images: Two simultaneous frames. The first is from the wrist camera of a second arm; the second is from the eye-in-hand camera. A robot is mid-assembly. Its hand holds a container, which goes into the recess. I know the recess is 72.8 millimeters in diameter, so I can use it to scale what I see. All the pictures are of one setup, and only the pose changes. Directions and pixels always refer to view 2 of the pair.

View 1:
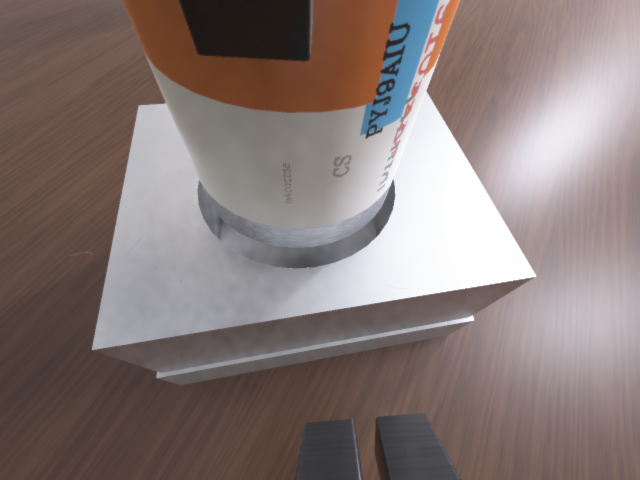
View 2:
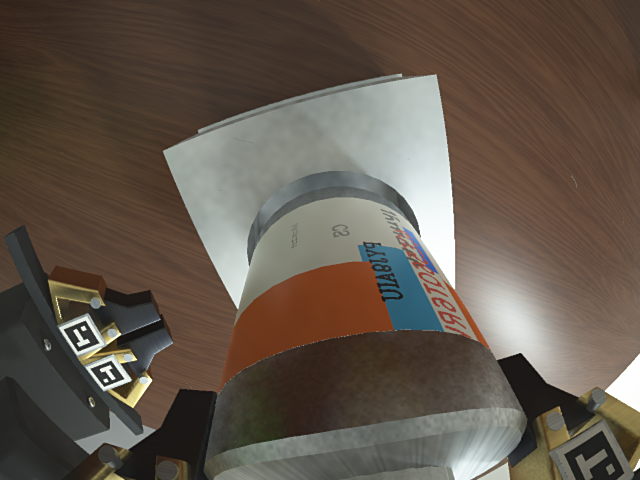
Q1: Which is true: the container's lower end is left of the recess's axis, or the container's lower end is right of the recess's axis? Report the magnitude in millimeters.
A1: 0.0 mm
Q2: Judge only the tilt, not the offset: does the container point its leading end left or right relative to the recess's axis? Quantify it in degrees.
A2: 0 degrees
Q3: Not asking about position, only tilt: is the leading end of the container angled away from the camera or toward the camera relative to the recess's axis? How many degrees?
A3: 0 degrees
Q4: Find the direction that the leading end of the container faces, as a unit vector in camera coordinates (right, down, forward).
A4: [-0.04, -0.46, 0.89]

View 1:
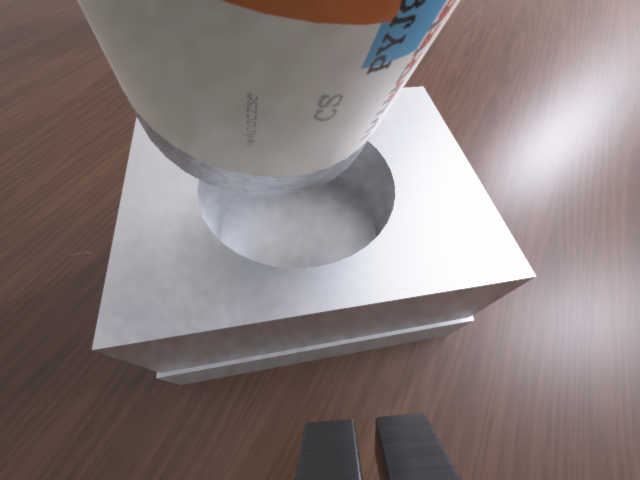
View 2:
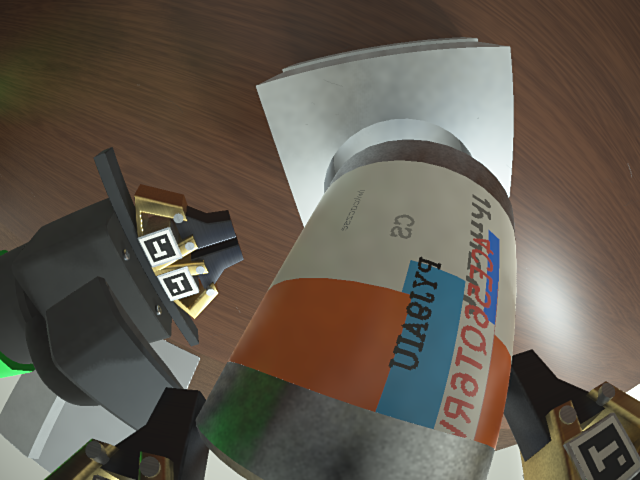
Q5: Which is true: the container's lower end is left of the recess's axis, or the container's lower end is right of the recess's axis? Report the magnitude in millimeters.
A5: 5.0 mm right
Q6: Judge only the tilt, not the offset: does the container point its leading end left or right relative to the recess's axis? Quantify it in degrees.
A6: 16 degrees right
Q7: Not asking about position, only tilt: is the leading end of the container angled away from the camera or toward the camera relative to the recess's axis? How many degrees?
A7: 8 degrees toward
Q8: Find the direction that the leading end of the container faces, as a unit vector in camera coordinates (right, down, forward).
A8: [0.38, -0.72, 0.58]
